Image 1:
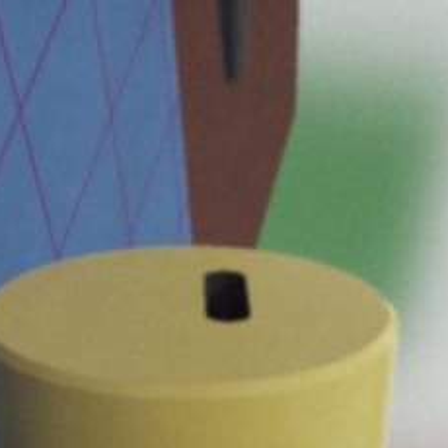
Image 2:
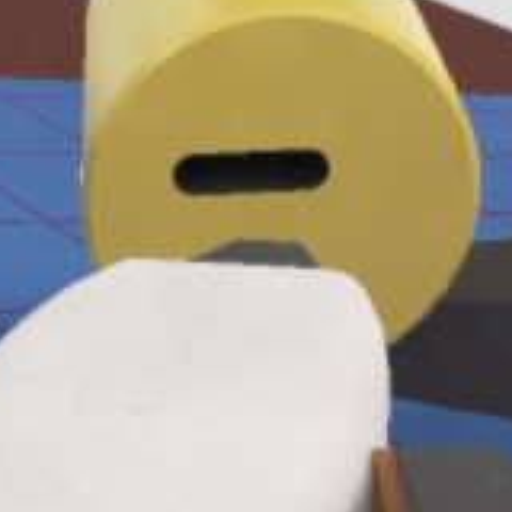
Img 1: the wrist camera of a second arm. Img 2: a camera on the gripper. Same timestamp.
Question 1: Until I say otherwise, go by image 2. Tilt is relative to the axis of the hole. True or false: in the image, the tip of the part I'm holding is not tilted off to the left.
True

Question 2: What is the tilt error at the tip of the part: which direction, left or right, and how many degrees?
Right, 16°

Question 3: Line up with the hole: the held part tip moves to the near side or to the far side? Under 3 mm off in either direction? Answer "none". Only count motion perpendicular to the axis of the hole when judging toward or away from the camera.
none
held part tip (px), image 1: (233, 84)
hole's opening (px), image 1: (226, 294)
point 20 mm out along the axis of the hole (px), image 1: (230, 77)
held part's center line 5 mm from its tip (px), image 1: (233, 23)
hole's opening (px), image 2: (251, 172)
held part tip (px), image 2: (268, 246)
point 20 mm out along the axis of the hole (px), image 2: (265, 251)
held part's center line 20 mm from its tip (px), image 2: (218, 341)
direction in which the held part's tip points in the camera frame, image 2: [0.29, -0.54, 0.79]
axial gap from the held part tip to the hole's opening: 19.5 mm
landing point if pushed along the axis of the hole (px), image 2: (254, 169)
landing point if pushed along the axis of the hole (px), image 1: (229, 296)

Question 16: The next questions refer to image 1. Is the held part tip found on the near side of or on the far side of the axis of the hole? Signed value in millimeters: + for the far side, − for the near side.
-0.3
